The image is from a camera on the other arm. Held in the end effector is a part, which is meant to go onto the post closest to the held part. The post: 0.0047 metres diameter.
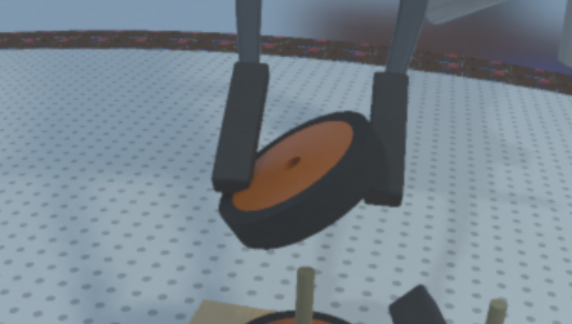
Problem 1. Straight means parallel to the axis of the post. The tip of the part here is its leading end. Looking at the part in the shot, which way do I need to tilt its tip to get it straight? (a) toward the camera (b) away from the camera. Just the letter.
a
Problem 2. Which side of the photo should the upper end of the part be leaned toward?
The right.
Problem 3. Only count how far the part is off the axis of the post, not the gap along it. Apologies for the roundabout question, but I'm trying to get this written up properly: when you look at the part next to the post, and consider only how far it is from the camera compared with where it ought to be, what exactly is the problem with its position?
It's too far from the camera
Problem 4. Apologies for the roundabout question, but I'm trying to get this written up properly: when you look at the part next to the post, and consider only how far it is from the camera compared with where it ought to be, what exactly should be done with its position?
Move it closer to the camera
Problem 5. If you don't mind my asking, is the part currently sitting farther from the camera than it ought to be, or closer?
farther
